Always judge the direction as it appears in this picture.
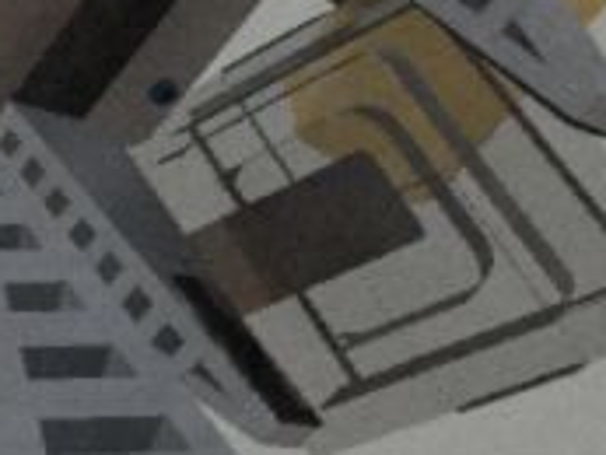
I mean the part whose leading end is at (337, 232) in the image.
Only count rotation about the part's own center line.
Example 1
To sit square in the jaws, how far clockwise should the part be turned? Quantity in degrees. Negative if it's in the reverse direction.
-19

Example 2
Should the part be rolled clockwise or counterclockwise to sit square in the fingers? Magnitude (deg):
19° counterclockwise
